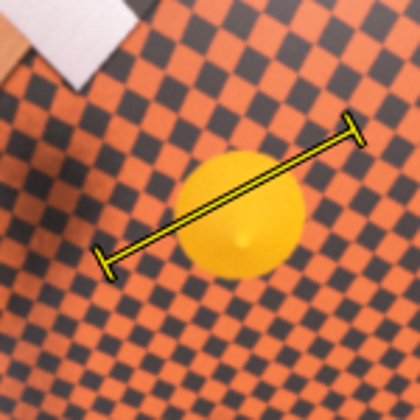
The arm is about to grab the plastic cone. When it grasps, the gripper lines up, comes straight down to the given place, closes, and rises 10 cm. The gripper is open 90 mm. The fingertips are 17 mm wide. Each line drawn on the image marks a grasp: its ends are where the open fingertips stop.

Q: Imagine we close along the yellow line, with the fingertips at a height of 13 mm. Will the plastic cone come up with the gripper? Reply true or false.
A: false
